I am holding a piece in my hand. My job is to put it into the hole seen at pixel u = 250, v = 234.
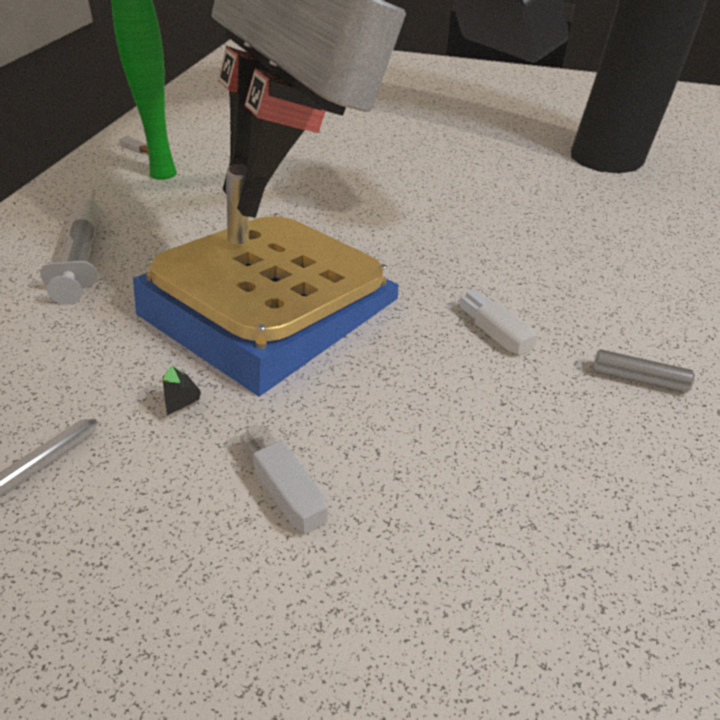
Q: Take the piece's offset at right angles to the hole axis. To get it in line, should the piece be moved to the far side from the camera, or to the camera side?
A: To the far side from the camera, 15 mm.
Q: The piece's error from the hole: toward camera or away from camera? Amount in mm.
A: Toward camera, 15 mm.
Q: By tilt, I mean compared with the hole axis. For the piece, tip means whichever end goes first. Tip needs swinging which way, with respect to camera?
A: Toward the camera.
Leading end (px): (237, 238)
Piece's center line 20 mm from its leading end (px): (238, 210)
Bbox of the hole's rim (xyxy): [239, 229, 261, 239]
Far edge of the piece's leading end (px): (237, 232)
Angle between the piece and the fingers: 25°
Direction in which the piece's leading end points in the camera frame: [-0.15, 0.61, 0.78]
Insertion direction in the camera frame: [-0.09, 0.81, 0.58]
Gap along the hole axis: 5 mm
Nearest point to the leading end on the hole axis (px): (250, 226)
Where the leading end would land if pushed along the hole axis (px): (237, 246)
